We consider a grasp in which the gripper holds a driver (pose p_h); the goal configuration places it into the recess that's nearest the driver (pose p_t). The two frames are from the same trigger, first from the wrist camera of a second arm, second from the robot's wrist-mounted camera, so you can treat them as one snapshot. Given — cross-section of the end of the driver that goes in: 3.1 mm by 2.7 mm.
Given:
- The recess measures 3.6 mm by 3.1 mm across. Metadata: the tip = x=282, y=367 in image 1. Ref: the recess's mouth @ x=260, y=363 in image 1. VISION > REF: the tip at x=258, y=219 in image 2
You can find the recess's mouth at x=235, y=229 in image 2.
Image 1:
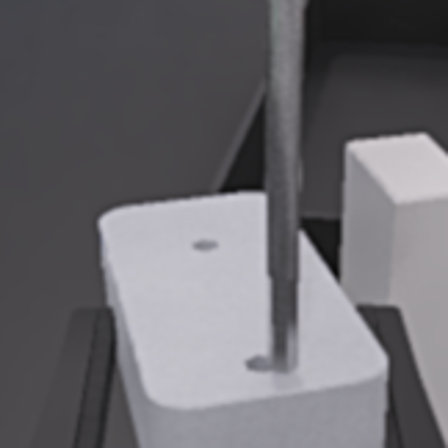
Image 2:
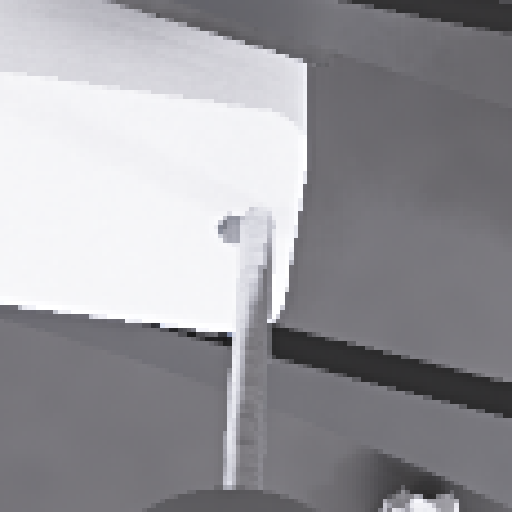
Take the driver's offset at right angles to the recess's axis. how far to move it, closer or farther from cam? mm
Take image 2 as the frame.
farther, 1.5 mm
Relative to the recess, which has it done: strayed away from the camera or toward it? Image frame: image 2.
toward
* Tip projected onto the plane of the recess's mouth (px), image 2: x=258, y=216
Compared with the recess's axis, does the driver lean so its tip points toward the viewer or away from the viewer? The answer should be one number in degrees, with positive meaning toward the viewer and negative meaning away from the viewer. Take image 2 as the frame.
-1.4
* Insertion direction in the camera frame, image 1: [0.02, 0.86, 0.51]
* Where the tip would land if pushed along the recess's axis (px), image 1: x=282, y=371
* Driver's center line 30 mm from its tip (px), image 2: x=246, y=416
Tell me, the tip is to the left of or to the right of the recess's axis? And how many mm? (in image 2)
Right, 2.1 mm
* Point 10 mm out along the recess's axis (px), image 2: x=232, y=292
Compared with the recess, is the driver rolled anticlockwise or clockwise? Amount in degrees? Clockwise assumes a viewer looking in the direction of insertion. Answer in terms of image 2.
Hard to tell from this view: somewhere between 8.0° clockwise and 23.0° anticlockwise. A closer look or another angle would help.
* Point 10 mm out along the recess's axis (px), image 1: x=258, y=272
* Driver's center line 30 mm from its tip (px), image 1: x=283, y=53
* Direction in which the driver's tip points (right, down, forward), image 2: [-0.02, -0.66, 0.75]
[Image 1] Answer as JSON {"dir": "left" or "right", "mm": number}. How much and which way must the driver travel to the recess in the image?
{"dir": "left", "mm": 2.1}
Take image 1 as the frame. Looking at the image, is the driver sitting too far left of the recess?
No
